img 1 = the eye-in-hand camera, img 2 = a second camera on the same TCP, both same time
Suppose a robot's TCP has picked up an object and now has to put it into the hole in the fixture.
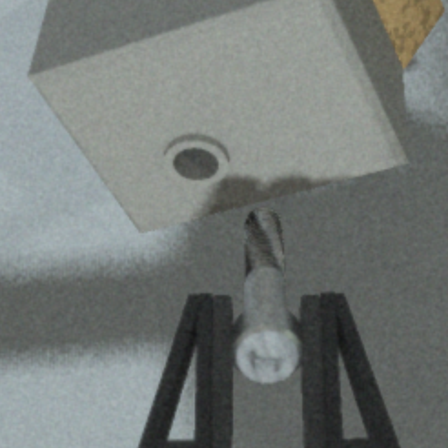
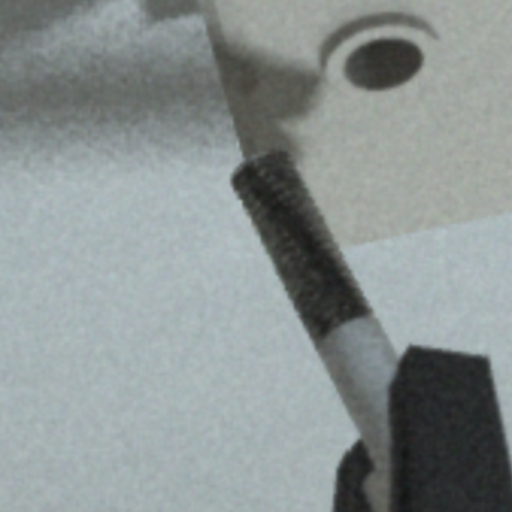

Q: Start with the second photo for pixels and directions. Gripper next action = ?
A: Tilt the object's tail end 16° left and 10° to the near side, pivoting on its tip. Move the object 10 mm right and 5 mm to the near side. Then push it straight in.
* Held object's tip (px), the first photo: [263, 222]
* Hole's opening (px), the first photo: [195, 164]
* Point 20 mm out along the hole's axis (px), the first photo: [182, 284]
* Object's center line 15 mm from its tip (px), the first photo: [265, 284]
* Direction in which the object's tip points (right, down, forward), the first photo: [-0.01, -0.43, 0.90]
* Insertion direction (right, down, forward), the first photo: [0.04, -0.69, 0.72]
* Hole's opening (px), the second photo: [383, 64]
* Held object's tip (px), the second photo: [259, 167]
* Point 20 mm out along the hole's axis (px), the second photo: [435, 294]
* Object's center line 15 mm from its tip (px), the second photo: [348, 337]
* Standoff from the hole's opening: 3 mm
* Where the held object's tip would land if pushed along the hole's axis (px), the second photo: [254, 137]
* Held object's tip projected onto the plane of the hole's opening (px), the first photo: [264, 206]
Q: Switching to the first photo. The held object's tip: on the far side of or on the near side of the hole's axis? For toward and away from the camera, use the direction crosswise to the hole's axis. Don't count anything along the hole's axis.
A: Far side
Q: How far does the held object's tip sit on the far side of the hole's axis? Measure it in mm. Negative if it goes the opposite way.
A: 7
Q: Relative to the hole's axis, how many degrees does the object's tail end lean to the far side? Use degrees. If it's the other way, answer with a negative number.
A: -18
